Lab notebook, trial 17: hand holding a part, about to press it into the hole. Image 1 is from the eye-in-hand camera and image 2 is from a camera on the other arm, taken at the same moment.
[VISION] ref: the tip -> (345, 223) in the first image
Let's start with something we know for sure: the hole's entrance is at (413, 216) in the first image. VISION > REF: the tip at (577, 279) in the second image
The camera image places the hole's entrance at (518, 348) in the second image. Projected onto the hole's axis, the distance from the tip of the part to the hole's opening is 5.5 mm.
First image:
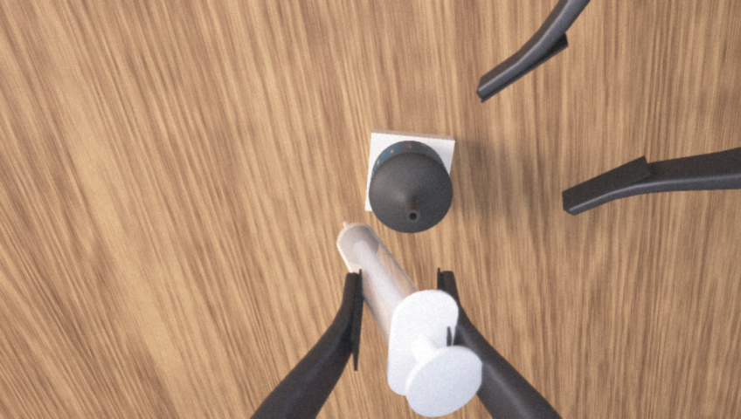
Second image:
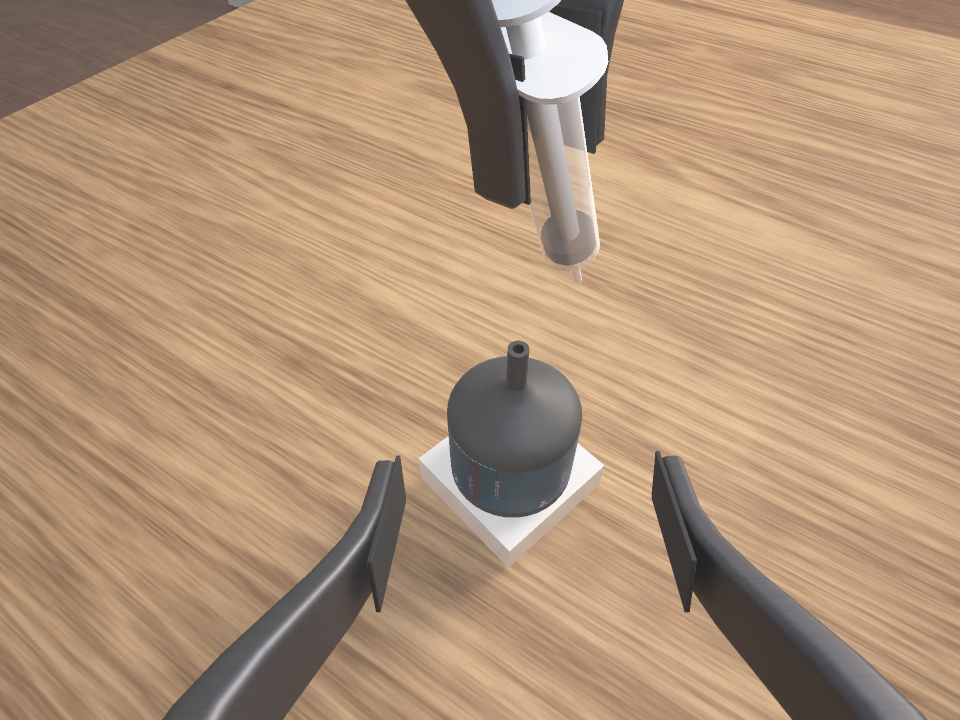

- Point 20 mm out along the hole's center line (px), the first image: (415, 232)
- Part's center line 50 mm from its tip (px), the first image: (377, 273)
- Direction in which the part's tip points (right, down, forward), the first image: [-0.29, -0.35, 0.89]
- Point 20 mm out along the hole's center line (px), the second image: (521, 304)
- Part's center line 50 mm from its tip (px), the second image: (557, 182)
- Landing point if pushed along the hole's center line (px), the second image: (575, 291)
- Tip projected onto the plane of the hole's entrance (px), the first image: (347, 219)
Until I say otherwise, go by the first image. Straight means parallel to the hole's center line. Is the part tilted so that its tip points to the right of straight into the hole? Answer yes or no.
no
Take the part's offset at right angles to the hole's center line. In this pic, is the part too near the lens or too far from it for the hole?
Too far
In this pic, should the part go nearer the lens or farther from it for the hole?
Nearer
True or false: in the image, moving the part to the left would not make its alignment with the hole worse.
False
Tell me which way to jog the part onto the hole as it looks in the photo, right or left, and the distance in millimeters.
Right, 32.9 millimeters
